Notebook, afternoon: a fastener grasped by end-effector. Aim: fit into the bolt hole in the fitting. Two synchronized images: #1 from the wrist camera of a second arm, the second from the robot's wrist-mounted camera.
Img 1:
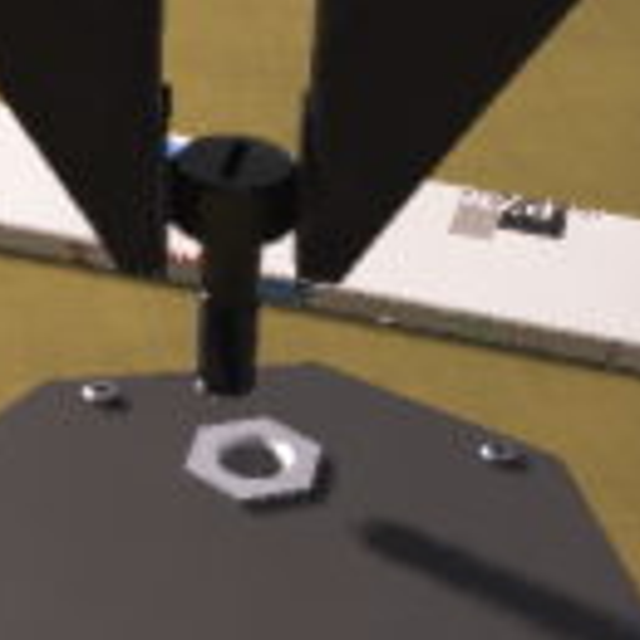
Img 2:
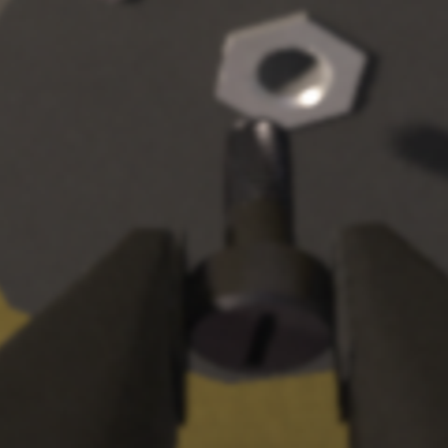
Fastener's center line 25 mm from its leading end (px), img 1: [233, 197]
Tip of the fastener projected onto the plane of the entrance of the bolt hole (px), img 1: [222, 454]
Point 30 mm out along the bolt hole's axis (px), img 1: [266, 248]
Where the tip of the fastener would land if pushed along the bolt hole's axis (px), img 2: [256, 77]
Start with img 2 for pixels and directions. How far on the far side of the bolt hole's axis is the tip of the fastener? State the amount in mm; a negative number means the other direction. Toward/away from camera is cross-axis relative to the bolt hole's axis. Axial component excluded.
-0.3
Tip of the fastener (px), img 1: [225, 383]
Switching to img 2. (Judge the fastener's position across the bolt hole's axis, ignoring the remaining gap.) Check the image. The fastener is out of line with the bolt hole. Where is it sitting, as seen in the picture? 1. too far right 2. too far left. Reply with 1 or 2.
2
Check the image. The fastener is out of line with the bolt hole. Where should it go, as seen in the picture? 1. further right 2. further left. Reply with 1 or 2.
1
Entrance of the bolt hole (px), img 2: [290, 77]
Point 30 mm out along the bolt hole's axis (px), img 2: [300, 261]
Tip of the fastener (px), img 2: [257, 138]
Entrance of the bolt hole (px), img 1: [253, 457]
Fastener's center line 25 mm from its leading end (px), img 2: [260, 305]
